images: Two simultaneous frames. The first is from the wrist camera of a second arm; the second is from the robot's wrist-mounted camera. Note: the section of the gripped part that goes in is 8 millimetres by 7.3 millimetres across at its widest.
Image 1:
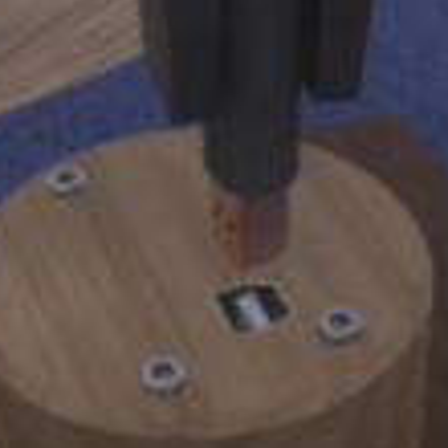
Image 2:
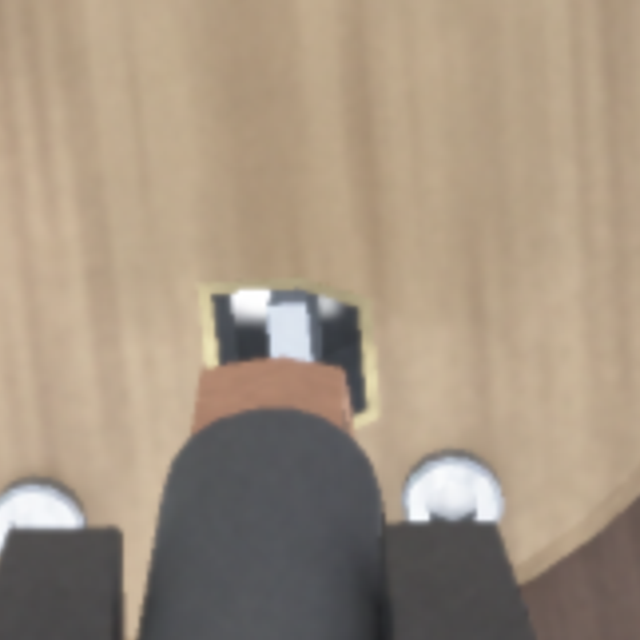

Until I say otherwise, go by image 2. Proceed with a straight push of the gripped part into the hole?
Not yet. Turn the gripped part 5° clockwise, as seen from its back end. Then slide it straight in.
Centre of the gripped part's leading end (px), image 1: (251, 247)
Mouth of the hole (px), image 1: (253, 306)
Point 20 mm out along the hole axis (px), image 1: (250, 181)
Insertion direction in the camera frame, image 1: [0.04, 0.81, 0.58]
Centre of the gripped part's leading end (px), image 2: (283, 427)
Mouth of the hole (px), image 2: (290, 363)
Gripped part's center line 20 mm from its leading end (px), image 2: (270, 589)
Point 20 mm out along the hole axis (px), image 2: (274, 508)
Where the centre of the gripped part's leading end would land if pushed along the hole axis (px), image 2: (291, 361)
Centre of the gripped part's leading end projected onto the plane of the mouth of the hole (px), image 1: (253, 305)

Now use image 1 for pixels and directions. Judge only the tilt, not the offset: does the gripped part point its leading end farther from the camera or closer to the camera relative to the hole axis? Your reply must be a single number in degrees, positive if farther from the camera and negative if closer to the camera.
0
